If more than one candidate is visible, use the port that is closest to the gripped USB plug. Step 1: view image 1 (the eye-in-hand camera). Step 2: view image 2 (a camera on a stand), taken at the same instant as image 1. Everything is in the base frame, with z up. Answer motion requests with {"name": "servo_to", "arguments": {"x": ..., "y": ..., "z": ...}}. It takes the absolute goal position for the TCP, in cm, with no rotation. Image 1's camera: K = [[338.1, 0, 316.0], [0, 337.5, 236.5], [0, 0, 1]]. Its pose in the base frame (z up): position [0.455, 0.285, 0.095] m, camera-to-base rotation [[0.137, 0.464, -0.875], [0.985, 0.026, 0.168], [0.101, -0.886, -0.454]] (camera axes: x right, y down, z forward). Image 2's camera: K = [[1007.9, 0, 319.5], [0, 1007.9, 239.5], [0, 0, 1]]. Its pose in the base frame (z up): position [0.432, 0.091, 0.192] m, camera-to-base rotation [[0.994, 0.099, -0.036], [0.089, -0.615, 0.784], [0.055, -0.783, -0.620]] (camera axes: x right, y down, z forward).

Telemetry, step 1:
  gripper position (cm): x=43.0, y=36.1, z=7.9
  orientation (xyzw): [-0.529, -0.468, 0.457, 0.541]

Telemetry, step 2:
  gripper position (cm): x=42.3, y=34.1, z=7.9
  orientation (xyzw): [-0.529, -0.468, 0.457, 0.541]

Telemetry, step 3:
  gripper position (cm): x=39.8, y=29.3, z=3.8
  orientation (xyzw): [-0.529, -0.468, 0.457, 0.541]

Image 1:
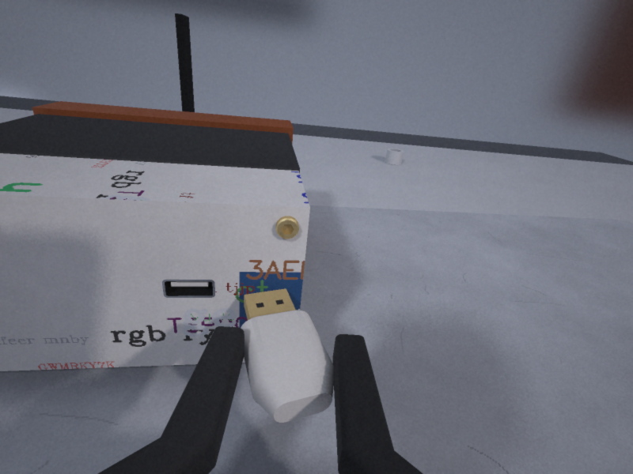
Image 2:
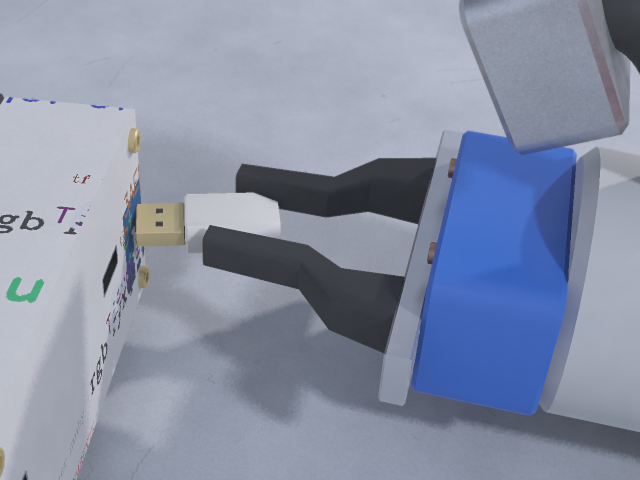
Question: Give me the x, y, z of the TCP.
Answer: x=39.8, y=29.3, z=3.8

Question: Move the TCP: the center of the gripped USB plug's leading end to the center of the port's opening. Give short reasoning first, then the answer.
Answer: Now at x=39.8, y=29.3, z=3.8
Move by x=-0.1, y=-2.1, z=0.2
x: 39.8 - 0.1 = 39.7
y: 29.3 - 2.1 = 27.2
z: 3.8 + 0.2 = 4.0
So: {"name": "servo_to", "arguments": {"x": 39.7, "y": 27.2, "z": 4.0}}
